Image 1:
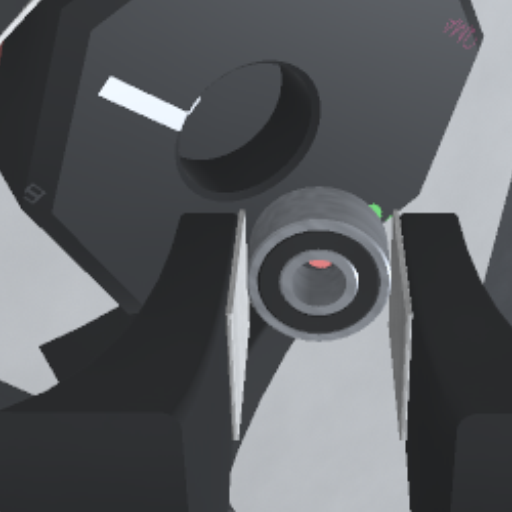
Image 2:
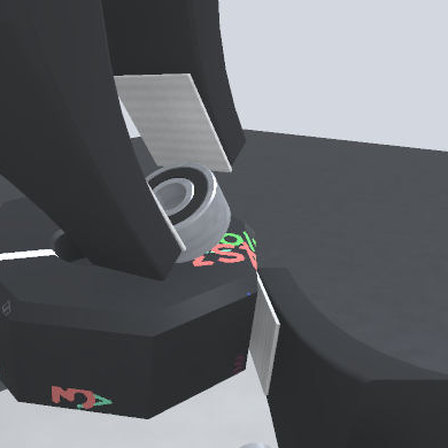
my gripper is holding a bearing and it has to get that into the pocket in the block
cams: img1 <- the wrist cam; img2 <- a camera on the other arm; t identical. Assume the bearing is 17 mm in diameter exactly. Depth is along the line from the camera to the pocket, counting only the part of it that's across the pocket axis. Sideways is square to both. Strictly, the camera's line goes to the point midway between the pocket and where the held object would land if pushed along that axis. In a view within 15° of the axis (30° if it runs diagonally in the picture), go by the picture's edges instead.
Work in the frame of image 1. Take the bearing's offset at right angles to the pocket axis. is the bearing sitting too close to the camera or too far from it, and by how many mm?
too far from the camera, 16.6 mm
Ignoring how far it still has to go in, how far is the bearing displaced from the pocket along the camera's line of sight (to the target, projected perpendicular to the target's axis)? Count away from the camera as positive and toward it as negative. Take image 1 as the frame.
+16.6 mm
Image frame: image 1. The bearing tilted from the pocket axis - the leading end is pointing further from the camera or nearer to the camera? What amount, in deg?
Further, 26°
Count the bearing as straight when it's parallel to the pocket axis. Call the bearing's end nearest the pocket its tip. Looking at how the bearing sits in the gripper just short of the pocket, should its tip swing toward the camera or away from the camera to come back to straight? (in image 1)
Its tip should swing 26° toward the camera.
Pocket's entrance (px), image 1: x=250, y=133
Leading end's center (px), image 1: x=318, y=247
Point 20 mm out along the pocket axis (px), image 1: x=340, y=233
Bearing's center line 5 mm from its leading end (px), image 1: x=318, y=269
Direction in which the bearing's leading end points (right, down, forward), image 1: [0.02, -0.49, 0.87]
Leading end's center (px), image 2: x=185, y=226
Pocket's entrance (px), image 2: x=97, y=242
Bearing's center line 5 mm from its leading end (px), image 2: x=175, y=208
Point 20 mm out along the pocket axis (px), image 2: x=97, y=143
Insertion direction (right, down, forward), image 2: [-0.01, 0.85, 0.52]
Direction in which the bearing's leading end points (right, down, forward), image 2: [0.45, 0.58, 0.69]
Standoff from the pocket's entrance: 5.8 mm
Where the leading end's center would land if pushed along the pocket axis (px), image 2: x=183, y=253
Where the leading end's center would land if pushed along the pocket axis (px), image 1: x=295, y=220
